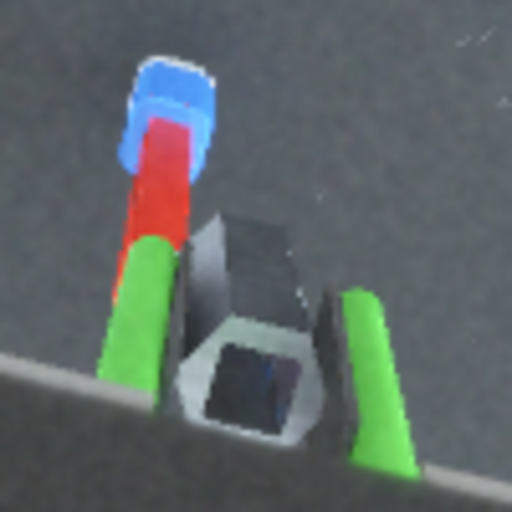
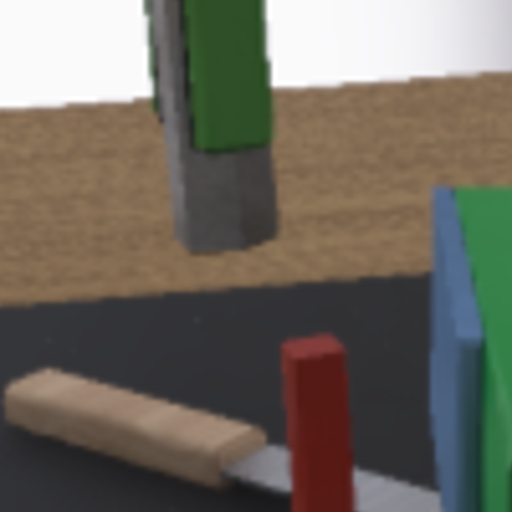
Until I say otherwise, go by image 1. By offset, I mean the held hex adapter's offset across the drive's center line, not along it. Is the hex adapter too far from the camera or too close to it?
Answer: Too close to the camera, by 5.5 mm.
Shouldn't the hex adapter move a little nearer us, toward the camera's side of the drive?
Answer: No
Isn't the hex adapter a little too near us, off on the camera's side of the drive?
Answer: Yes
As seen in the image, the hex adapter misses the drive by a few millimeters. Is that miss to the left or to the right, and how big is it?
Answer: To the right, 8.9 mm
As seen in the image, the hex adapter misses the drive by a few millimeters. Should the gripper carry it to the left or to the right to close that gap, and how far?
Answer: To the left, 8.9 mm
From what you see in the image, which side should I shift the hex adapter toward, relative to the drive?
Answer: The left
